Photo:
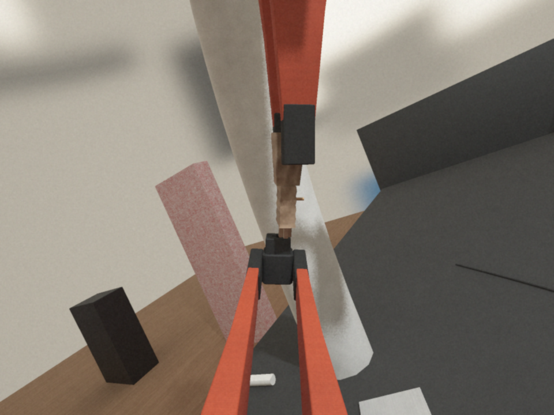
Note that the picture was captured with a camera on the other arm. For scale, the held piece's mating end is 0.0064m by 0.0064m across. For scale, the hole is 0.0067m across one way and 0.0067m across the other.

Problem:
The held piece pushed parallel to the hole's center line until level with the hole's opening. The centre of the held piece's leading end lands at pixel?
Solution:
(284, 238)
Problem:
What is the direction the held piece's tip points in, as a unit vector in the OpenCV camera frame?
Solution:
[-0.02, 0.97, 0.23]
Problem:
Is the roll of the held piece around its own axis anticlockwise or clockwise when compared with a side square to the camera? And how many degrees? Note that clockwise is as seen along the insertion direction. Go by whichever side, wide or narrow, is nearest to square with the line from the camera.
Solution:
Can't tell exactly from this view: probably between 3 degrees clockwise and 35 degrees anticlockwise. I'd look again from closer, or from another side.
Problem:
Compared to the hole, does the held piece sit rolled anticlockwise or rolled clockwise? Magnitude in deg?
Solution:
Hard to tell from this view: somewhere between 11 degrees clockwise and 26 degrees anticlockwise. A closer look or another angle would help.
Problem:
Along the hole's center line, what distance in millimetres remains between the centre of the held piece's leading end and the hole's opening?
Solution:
1.2 mm
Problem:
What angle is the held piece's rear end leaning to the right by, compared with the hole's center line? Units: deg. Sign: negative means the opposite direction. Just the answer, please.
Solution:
0
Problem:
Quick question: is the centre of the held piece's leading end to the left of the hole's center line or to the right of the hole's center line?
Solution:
right
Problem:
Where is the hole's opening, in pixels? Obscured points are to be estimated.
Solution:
(278, 236)
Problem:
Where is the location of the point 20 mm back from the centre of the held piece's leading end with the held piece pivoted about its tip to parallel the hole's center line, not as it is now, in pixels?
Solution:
(285, 197)
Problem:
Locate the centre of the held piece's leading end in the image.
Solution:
(284, 236)
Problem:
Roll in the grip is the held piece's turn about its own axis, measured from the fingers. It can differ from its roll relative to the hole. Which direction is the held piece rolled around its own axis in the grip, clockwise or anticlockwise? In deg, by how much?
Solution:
Unclear from this view: somewhere between 11 degrees clockwise and 26 degrees anticlockwise. A closer look or another angle would help.
